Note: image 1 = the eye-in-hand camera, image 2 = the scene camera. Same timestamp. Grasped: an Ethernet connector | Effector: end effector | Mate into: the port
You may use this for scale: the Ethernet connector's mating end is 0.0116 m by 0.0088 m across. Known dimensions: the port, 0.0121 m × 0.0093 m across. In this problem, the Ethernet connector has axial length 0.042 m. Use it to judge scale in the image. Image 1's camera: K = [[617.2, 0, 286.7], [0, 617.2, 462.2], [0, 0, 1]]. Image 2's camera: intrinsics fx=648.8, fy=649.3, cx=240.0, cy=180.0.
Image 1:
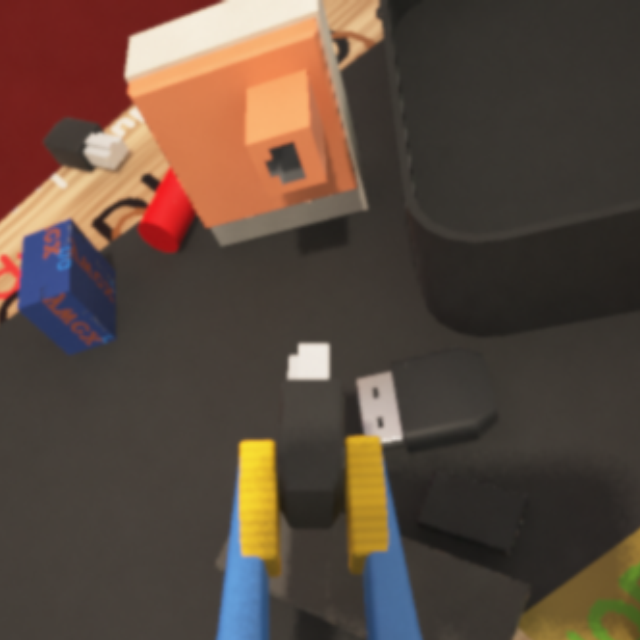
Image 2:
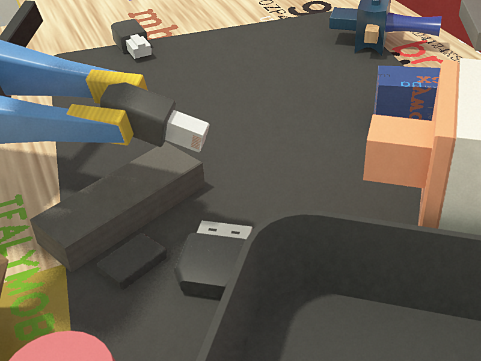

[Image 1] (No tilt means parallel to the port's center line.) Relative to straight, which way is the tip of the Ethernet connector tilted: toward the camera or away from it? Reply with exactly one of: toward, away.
away

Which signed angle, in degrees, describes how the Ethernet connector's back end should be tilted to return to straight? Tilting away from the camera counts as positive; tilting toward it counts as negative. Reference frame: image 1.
+17°

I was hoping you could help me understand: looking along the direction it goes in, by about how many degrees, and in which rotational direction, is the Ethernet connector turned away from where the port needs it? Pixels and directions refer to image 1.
15° clockwise

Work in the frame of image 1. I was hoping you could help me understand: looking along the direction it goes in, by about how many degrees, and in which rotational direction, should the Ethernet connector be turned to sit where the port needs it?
15° counterclockwise

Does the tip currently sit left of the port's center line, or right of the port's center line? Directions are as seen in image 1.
right

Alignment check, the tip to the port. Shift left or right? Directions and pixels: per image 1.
left

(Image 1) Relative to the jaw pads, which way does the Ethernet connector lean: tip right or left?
right

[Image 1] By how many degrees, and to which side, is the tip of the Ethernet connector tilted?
3° to the right

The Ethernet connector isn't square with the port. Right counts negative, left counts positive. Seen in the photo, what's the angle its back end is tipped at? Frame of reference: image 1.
3°
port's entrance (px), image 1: [287, 163]
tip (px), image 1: [314, 363]
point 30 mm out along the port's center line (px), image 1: [290, 248]
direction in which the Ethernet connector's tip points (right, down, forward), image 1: [0.05, -0.75, 0.66]
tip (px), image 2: [204, 138]
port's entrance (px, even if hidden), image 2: [367, 147]
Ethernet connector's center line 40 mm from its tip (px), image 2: [109, 102]
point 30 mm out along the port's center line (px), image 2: [289, 137]
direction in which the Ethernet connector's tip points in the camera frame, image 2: [0.94, 0.35, -0.03]
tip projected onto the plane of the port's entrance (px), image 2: [365, 159]
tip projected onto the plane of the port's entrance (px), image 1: [304, 167]
